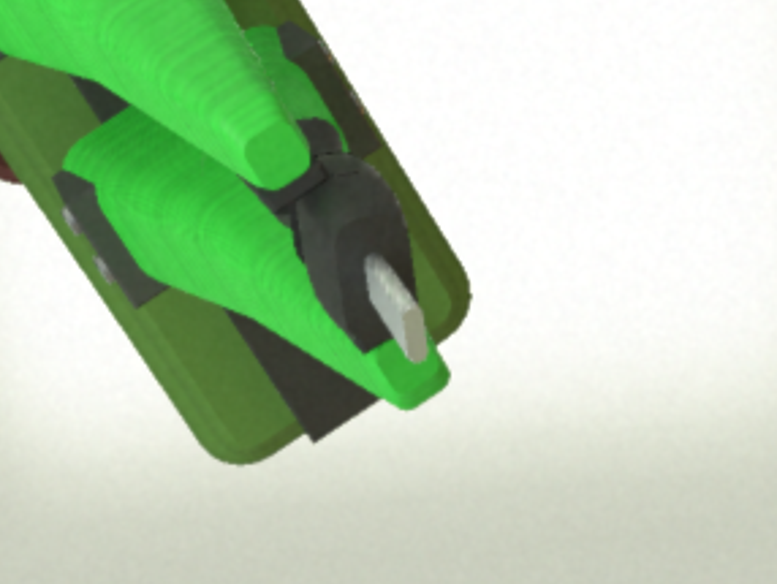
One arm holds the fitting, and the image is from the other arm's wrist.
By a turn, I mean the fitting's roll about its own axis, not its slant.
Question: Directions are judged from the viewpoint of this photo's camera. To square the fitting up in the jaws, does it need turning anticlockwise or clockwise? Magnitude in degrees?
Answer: 23° anticlockwise
